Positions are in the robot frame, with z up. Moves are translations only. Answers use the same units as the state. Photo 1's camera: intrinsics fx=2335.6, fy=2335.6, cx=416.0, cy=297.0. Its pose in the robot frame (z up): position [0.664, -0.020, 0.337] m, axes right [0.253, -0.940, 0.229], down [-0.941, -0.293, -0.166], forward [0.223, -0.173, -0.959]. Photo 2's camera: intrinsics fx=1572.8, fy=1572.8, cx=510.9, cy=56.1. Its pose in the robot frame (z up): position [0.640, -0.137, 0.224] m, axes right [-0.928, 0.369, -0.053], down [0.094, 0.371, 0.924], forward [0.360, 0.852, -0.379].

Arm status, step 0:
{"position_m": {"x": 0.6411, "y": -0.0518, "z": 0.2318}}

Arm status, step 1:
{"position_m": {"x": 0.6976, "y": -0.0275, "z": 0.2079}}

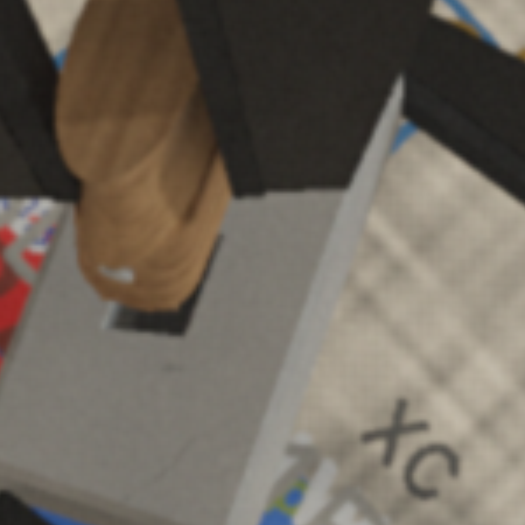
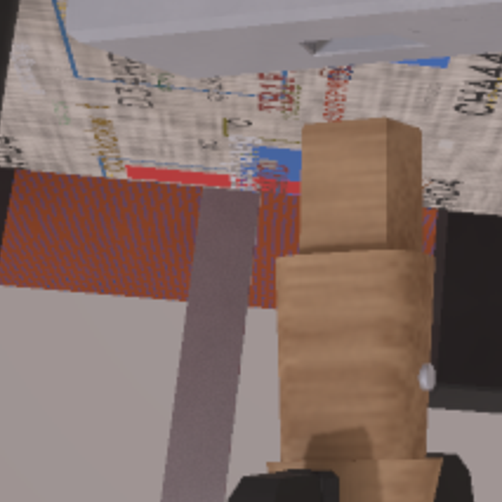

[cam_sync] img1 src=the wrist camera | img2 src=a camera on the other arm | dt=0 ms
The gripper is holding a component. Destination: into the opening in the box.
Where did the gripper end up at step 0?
{"x": 0.6411, "y": -0.0518, "z": 0.2318}

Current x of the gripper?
0.6976
